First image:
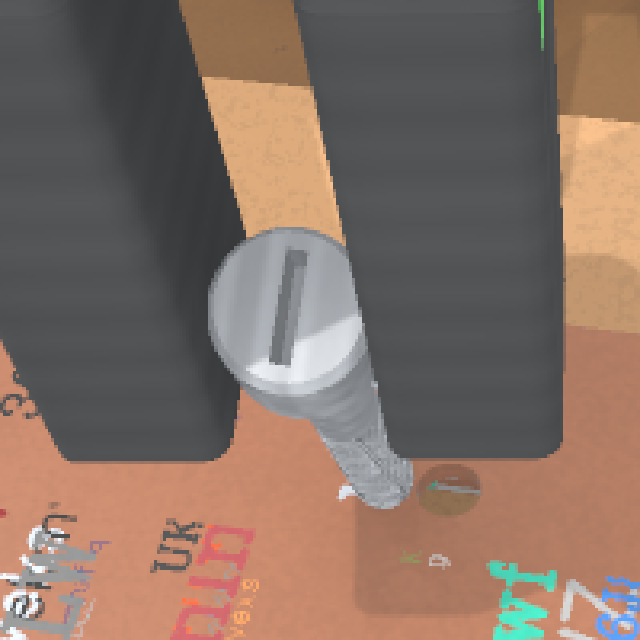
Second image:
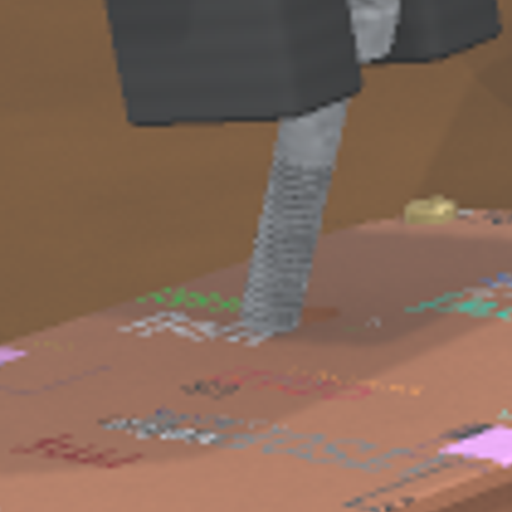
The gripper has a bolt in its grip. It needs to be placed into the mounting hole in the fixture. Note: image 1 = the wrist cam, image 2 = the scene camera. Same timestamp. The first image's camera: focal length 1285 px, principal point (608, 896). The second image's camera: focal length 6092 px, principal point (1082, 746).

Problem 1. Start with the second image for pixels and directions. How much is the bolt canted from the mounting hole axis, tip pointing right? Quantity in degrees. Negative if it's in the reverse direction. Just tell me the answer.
-17

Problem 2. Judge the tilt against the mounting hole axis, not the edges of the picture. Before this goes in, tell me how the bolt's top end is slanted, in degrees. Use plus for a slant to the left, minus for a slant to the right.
-17°

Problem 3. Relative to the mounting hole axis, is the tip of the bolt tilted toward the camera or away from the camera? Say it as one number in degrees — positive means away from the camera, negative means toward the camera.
13

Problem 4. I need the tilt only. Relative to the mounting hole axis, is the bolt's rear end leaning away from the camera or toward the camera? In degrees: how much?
toward, 13°

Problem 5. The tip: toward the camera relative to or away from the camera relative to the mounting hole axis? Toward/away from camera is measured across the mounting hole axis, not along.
toward
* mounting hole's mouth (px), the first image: (449, 490)
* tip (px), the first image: (383, 478)
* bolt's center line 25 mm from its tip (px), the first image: (309, 344)
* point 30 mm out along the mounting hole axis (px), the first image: (384, 152)
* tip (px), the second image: (268, 319)
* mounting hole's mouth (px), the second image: (309, 315)
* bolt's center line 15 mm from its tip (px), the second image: (305, 155)
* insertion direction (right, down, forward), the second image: [0.07, 0.94, 0.33]
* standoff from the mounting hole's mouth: 0.1 cm
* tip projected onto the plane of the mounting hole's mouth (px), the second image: (270, 331)
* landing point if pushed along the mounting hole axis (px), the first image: (385, 486)
